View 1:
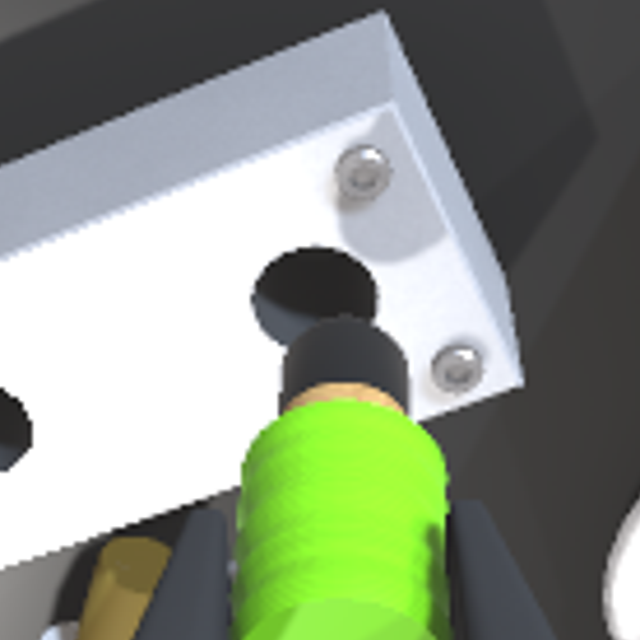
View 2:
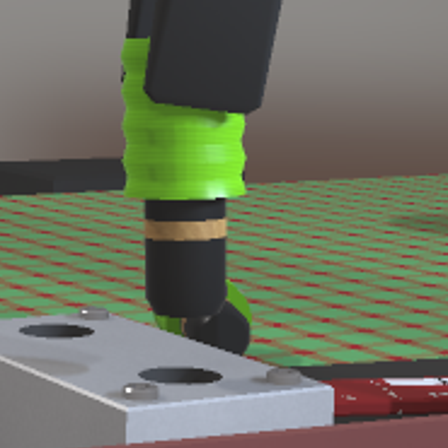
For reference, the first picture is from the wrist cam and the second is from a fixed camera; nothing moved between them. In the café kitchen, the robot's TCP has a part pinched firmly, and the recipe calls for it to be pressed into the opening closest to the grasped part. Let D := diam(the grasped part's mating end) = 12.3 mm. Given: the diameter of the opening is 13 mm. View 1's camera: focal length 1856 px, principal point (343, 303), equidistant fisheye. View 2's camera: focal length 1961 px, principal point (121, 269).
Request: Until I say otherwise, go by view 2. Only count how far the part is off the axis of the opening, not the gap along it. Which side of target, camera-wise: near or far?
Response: Near.
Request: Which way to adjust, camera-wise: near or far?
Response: Far.
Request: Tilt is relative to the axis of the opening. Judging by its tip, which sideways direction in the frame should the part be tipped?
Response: Left
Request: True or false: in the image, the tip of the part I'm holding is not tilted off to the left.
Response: True
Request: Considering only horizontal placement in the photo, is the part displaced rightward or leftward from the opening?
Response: It's displaced rightward.
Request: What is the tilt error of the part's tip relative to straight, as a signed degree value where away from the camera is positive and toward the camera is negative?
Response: -1.6°
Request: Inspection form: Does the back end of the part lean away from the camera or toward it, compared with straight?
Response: The back end leans 1.6° away from the camera.
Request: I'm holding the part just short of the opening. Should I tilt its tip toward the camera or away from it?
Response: Away from the camera.
